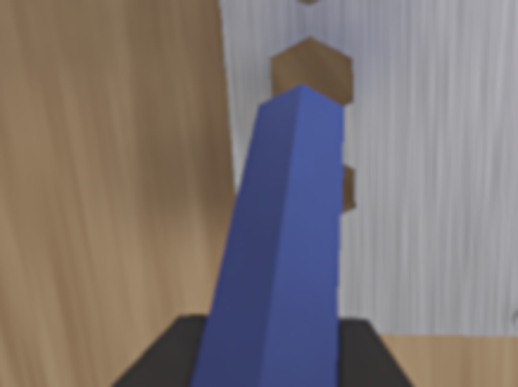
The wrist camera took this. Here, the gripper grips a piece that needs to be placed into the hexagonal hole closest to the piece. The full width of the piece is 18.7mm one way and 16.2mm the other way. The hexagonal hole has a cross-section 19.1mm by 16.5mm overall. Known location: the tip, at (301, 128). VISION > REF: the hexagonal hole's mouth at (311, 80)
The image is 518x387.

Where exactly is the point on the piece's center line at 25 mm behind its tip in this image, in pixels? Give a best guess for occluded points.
(290, 208)
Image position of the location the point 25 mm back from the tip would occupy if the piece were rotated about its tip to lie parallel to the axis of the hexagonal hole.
(285, 206)
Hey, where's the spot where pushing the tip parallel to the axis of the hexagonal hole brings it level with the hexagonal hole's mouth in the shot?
(306, 102)
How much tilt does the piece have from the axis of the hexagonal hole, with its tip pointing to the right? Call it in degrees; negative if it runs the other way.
-2
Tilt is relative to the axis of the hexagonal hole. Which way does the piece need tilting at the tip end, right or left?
Right
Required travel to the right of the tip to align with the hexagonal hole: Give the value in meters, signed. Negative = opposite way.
+0.0002
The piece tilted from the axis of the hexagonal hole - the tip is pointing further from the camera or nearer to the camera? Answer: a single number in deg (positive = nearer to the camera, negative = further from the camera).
0
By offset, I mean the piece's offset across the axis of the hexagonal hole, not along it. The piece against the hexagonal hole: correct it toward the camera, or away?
toward the camera
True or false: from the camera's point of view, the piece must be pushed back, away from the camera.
False
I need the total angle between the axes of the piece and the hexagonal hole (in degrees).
2°
